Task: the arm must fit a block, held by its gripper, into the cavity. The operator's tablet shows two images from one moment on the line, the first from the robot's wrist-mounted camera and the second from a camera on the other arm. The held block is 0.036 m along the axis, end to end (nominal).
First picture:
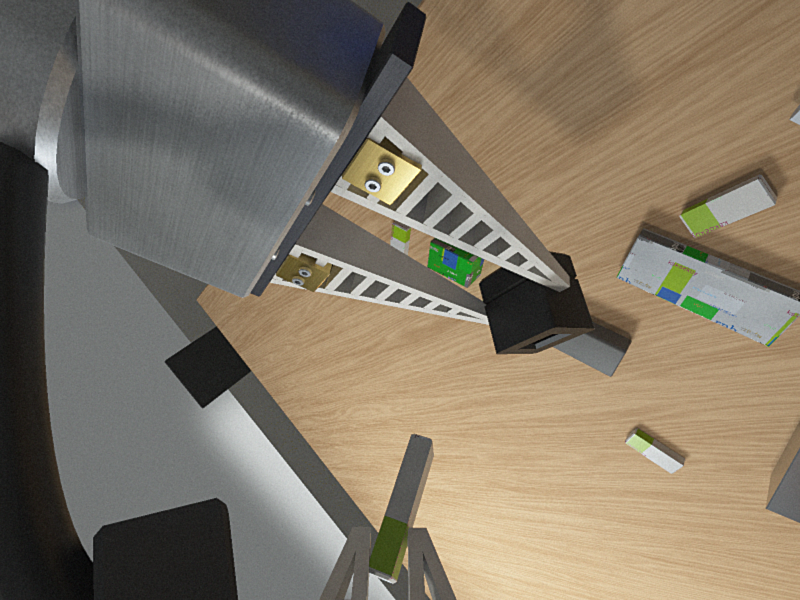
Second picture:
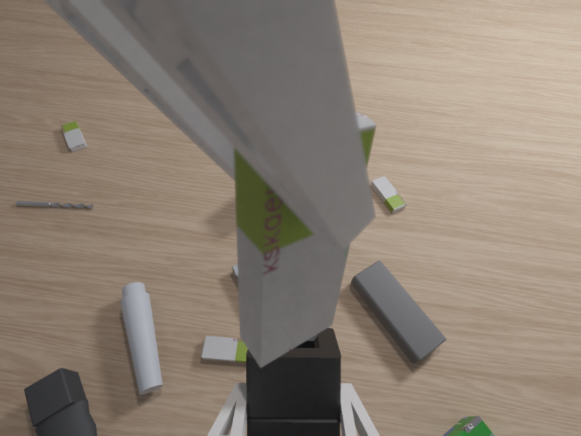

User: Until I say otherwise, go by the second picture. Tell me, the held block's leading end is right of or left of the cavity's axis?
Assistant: Left
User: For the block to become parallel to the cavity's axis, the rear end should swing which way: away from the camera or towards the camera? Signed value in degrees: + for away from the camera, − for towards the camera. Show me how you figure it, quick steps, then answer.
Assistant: If it were straight, the block would be seen about 66° from end-on
It's seen about 36° from end-on
Its rear end leans 66 - 36 = 30° towards the camera, so its tip points away from the camera
Answer: 30
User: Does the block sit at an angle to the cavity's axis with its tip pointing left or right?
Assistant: Left
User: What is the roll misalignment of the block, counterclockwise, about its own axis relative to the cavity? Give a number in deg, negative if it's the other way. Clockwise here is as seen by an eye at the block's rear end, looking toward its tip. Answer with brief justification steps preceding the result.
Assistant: Across its tip, its midline runs from (254, 352) to (316, 316)
Matched to the cavity, that would run from (249, 330) to (325, 335)
So it's rolled about 37° counterclockwise
Answer: 37
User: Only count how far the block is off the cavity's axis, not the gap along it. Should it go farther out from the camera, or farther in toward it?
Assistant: Farther out from the camera, 66.4 mm.
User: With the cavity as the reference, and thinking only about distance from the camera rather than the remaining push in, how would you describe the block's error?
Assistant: Closer to the camera than the target
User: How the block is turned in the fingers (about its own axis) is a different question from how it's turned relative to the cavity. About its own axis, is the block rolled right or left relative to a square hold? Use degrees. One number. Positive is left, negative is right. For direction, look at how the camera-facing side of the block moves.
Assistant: -7
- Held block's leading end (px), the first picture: (423, 443)
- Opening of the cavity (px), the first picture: (543, 341)
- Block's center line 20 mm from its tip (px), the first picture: (402, 512)
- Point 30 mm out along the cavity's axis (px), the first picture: (566, 417)
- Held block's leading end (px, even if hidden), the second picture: (287, 333)
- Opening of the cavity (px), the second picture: (293, 341)
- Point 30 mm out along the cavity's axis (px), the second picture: (293, 261)
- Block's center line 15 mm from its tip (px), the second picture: (293, 268)
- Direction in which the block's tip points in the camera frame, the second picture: [-0.07, 0.82, 0.57]
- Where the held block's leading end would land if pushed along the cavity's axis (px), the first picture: (405, 340)
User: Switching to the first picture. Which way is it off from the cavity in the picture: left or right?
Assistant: Left
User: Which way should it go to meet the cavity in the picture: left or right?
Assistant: Right
